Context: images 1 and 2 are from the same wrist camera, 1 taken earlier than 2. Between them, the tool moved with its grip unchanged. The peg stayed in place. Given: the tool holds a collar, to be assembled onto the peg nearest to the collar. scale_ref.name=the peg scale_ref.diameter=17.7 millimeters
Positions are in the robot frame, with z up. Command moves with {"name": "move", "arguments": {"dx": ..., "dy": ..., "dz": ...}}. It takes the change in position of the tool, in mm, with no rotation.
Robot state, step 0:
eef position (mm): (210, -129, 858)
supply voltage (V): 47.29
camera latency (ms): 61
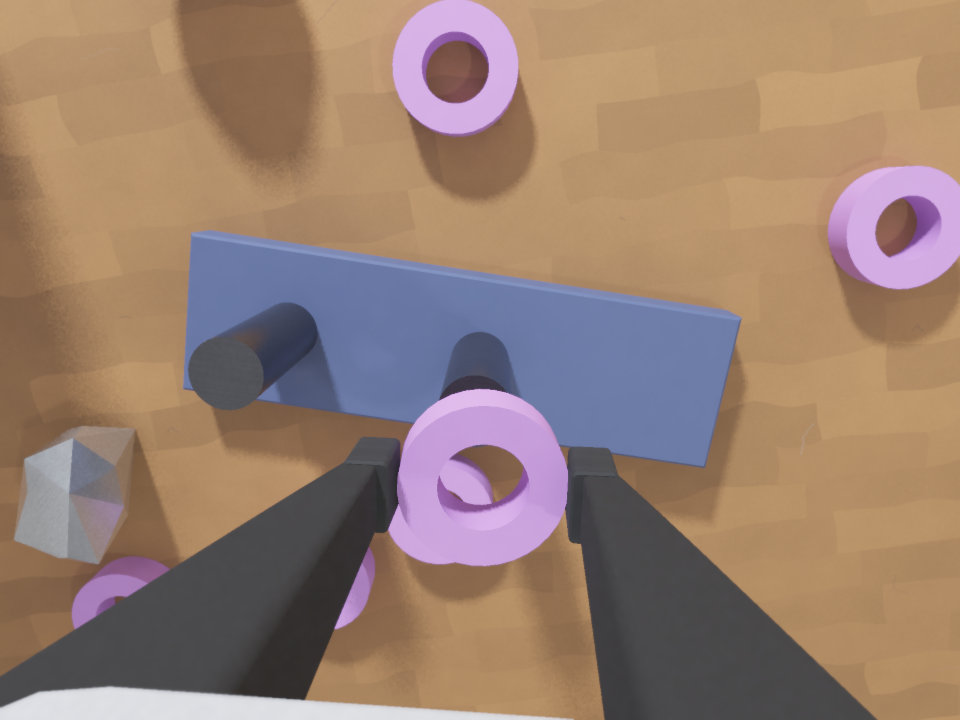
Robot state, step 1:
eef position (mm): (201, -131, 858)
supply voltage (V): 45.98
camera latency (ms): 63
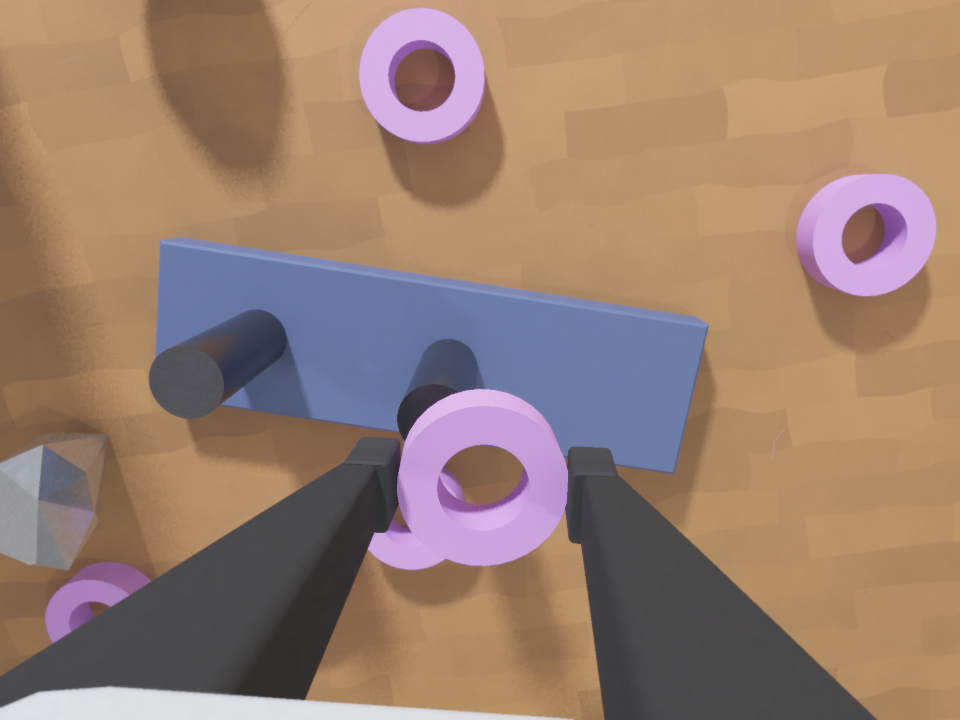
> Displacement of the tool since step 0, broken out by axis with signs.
(-9, -2, 0)
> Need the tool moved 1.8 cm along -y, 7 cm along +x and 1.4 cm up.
{"name": "move", "arguments": {"dx": 70, "dy": -18, "dz": 14}}
